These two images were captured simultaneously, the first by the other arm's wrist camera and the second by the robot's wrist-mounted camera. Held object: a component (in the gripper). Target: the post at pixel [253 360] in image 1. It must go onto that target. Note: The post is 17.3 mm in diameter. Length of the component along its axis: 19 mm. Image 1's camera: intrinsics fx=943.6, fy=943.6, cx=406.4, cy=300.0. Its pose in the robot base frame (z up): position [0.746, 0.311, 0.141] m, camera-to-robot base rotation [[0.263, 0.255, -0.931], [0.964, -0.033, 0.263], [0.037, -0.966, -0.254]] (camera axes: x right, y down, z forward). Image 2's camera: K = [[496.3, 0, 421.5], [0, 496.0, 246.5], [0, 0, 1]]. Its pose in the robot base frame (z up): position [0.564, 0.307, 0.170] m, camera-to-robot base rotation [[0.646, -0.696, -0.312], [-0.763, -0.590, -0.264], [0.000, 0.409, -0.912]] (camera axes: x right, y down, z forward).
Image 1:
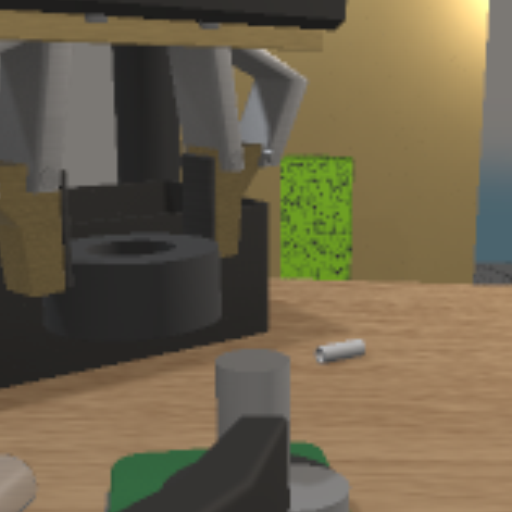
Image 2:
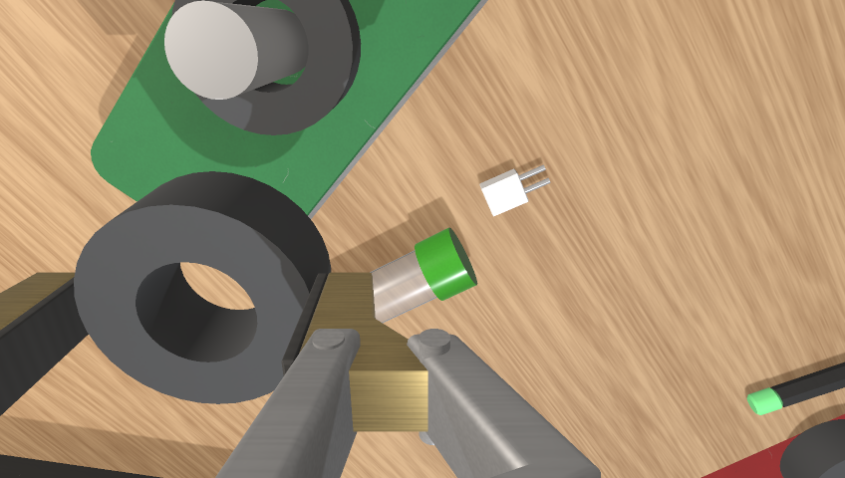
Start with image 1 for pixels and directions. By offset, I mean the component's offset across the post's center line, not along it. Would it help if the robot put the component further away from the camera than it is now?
No
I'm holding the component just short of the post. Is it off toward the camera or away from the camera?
It's off away from the camera.
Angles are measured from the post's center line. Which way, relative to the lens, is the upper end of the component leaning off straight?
Away from the lens
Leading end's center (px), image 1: [135, 318]
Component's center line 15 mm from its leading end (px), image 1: [131, 262]
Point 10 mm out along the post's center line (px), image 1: [252, 318]
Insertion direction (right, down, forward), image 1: [-0.04, 0.97, 0.25]
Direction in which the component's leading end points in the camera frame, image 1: [-0.01, 0.97, 0.23]
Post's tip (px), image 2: [211, 52]
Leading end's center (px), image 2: [231, 267]
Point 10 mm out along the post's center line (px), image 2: [188, 55]
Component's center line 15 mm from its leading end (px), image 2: [204, 304]
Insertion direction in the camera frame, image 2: [0.00, -0.41, 0.91]
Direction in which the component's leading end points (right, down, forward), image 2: [0.00, -0.44, 0.90]
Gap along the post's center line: 1.0 mm
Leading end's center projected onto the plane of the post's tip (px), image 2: [232, 265]
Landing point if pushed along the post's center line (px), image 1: [135, 322]
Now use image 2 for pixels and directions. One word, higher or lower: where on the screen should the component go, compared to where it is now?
higher
